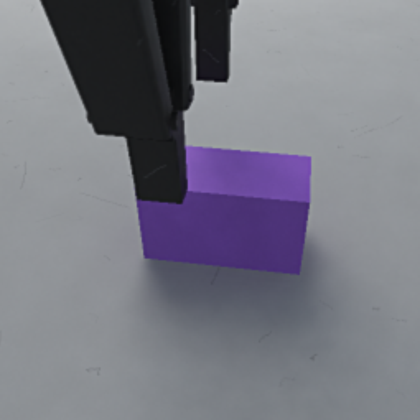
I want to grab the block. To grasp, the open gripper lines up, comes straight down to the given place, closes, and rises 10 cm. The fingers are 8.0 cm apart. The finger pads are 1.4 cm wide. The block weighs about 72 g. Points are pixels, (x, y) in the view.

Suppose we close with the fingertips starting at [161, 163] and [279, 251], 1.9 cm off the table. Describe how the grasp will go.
It's held firmly, and lifts cleanly.
